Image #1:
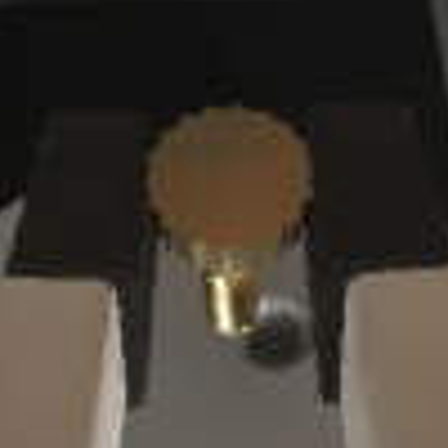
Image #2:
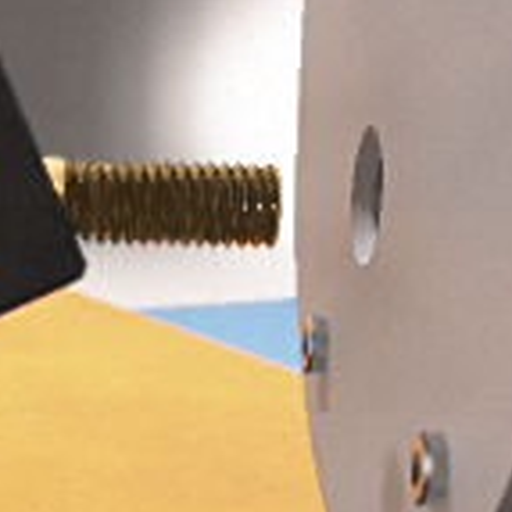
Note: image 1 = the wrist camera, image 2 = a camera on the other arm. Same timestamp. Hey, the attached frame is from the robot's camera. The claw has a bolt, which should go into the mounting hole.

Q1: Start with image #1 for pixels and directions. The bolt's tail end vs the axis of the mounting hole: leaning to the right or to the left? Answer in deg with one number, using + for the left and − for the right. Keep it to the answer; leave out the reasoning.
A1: 0
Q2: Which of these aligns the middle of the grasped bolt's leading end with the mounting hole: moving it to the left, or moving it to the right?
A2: right
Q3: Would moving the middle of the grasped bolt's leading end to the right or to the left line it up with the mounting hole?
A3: right
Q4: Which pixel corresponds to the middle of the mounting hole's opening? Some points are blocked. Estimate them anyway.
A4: (275,333)
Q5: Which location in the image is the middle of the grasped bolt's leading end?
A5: (231,310)
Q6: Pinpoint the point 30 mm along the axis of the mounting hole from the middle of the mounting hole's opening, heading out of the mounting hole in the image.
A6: (285,214)
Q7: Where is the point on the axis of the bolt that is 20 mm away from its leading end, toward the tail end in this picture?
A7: (230,228)
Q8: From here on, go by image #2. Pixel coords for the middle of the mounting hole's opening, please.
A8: (366,195)
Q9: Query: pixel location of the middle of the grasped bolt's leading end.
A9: (275,206)
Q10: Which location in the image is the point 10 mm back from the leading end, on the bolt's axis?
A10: (128,203)
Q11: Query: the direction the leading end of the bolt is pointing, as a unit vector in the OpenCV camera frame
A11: [1.00, 0.01, 0.02]
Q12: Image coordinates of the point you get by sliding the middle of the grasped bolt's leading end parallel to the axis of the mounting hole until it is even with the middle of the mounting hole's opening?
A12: (381,207)
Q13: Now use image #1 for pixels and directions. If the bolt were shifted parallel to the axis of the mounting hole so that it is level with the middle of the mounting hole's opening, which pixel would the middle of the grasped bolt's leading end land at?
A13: (231,333)
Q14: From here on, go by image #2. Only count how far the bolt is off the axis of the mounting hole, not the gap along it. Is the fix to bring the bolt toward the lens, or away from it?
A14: Away from the lens, 5 mm.
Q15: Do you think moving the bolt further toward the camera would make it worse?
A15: Yes
